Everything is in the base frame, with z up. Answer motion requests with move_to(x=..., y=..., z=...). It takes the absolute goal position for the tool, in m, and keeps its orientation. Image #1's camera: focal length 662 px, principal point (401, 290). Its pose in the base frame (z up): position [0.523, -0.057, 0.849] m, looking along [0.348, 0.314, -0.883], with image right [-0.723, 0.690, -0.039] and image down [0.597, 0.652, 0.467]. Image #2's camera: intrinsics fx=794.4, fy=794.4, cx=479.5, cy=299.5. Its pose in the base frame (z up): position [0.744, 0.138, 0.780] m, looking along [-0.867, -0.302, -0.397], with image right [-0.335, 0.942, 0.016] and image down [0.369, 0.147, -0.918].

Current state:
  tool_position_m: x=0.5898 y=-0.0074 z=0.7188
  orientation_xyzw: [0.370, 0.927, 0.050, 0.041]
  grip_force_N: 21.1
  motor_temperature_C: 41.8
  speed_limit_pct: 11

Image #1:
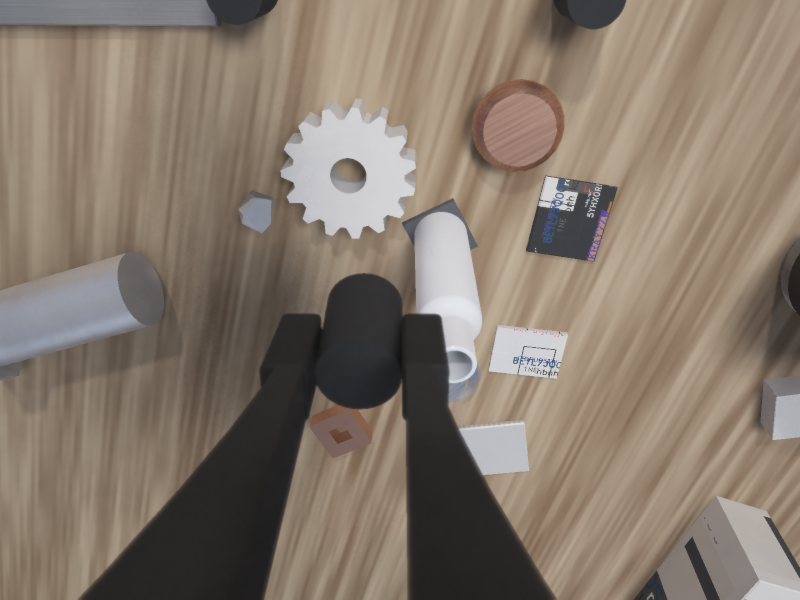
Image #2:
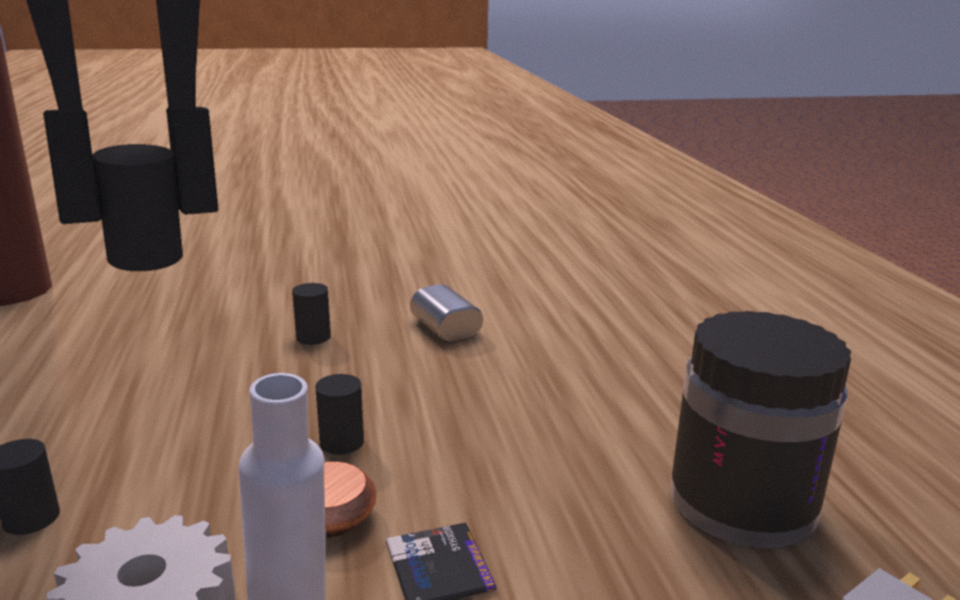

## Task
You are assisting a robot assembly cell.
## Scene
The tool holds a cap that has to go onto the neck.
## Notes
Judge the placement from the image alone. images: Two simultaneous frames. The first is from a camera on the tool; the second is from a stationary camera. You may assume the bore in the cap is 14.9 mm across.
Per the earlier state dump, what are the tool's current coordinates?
x=0.5898 y=-0.0074 z=0.7188
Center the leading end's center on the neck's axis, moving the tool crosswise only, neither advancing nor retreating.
move_to(x=0.5974, y=0.0365, z=0.7156)
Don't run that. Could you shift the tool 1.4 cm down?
move_to(x=0.5898, y=-0.0074, z=0.7048)
